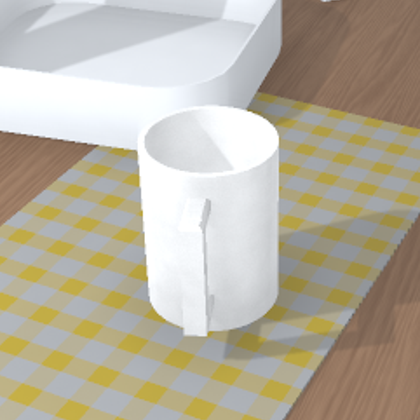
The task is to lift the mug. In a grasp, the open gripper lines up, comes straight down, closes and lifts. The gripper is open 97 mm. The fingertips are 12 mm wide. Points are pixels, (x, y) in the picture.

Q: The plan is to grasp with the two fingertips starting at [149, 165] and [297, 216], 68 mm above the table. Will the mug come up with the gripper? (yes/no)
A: yes
